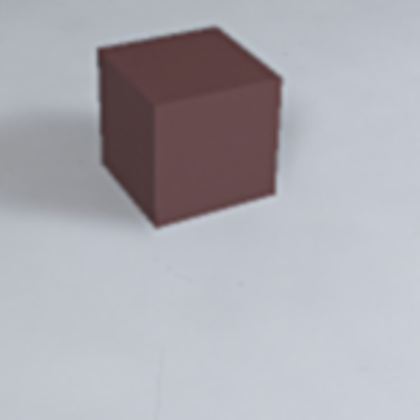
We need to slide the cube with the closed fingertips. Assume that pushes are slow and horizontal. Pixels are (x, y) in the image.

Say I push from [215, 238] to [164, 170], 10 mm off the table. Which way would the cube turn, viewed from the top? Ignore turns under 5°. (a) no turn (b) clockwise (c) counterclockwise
b
